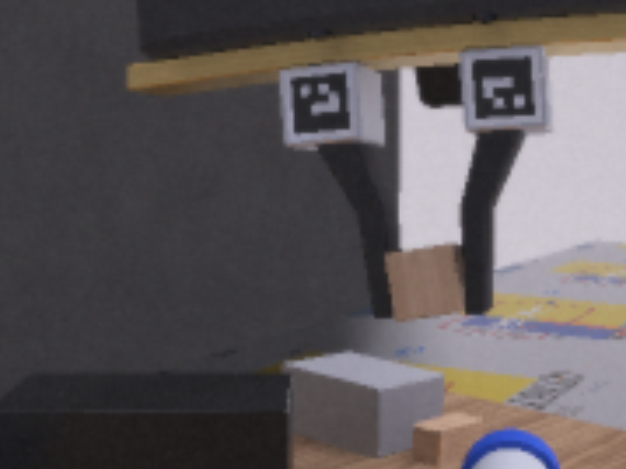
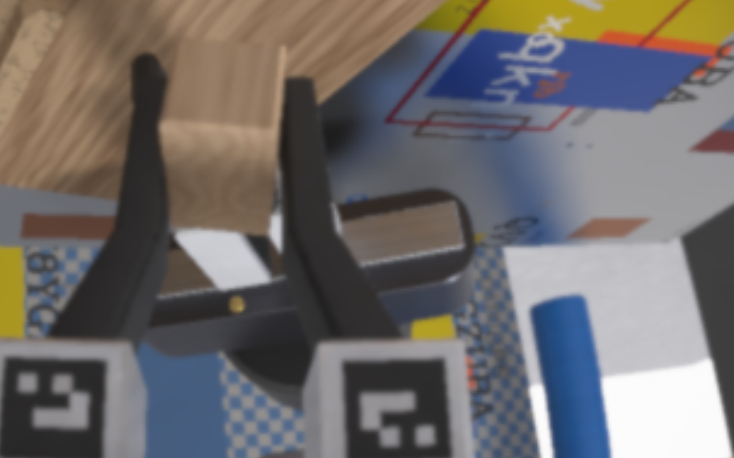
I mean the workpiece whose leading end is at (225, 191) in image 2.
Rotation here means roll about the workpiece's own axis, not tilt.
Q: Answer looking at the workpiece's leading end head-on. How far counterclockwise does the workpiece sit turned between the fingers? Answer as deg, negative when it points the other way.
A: 6
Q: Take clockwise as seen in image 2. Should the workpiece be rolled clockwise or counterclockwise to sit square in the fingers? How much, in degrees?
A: counterclockwise, 6°
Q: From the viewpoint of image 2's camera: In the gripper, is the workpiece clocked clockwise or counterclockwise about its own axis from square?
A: clockwise
